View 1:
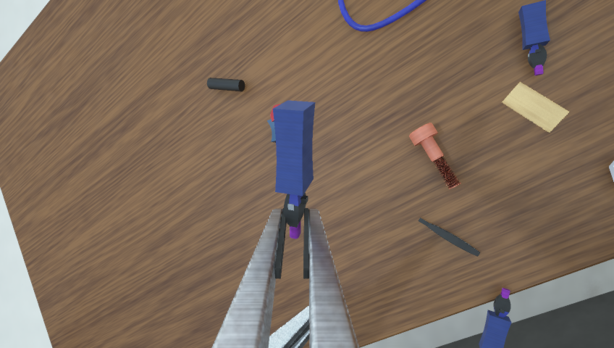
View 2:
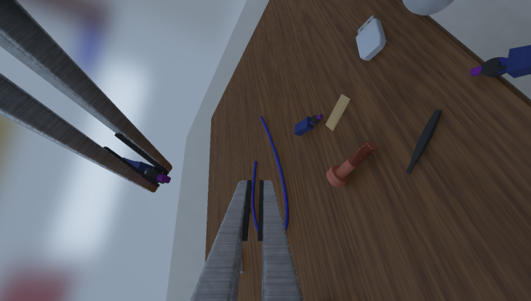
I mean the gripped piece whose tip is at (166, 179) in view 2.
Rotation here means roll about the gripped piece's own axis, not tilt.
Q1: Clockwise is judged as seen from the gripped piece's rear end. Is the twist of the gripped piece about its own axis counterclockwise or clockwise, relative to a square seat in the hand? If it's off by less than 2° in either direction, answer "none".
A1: clockwise
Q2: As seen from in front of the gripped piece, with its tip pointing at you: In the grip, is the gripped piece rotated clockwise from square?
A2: no
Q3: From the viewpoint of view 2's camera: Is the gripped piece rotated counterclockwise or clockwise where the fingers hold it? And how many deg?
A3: 16° counterclockwise
